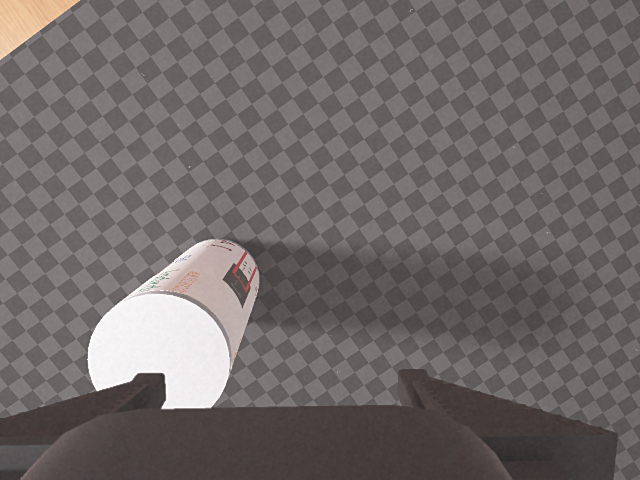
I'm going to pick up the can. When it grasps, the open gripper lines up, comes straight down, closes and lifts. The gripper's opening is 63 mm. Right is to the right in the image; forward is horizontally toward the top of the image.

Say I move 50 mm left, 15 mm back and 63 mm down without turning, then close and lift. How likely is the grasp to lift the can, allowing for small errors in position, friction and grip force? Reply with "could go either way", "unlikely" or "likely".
likely

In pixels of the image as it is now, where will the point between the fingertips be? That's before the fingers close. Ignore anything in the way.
[164, 353]

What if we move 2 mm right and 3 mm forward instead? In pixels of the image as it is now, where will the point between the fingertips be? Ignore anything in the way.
[291, 375]

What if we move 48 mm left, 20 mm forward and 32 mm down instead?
[138, 286]

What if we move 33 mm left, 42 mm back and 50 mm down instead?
[202, 432]

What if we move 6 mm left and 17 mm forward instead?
[260, 324]

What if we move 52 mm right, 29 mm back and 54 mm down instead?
[422, 392]

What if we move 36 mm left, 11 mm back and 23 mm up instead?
[124, 478]

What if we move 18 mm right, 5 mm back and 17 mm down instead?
[344, 373]
